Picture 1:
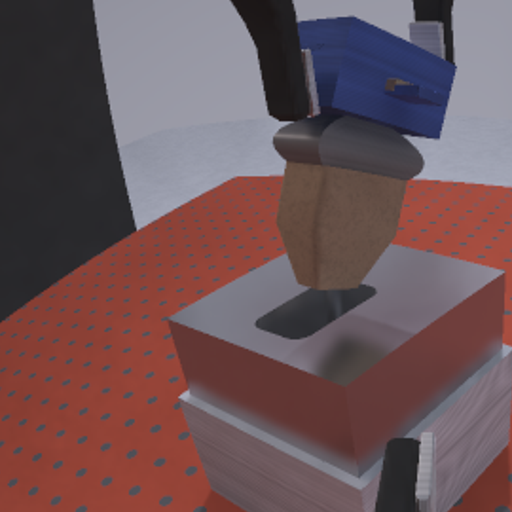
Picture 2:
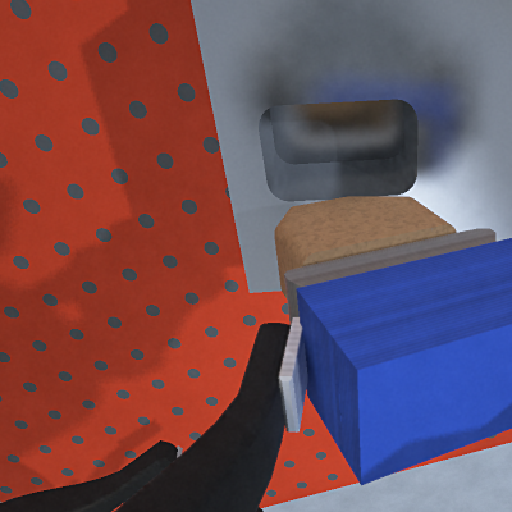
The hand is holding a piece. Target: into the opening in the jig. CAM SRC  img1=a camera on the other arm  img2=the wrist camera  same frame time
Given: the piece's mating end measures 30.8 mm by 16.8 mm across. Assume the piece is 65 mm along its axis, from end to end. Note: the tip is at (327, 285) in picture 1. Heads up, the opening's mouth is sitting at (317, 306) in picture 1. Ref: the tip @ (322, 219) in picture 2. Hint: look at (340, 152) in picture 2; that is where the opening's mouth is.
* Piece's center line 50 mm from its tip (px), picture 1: (364, 97)
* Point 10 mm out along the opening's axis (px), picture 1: (312, 274)
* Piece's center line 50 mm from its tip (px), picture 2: (437, 333)
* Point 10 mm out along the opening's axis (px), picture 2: (341, 167)
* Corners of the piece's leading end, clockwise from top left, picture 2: (287, 207), (353, 195), (354, 231), (291, 243)
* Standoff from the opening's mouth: 0.011 m
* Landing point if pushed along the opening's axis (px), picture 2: (322, 201)
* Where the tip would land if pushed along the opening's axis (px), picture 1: (332, 322)

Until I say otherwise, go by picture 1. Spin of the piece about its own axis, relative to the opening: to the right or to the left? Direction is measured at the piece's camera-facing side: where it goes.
Left

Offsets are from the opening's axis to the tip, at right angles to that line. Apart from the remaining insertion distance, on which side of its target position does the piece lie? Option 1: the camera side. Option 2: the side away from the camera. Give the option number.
1

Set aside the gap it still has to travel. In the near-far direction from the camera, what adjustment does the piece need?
Move it farther from the camera.

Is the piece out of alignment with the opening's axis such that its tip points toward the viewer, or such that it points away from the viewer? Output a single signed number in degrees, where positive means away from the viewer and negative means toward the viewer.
-14

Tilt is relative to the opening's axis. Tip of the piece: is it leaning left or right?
Left.

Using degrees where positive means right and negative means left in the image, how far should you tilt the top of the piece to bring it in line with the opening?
-16°
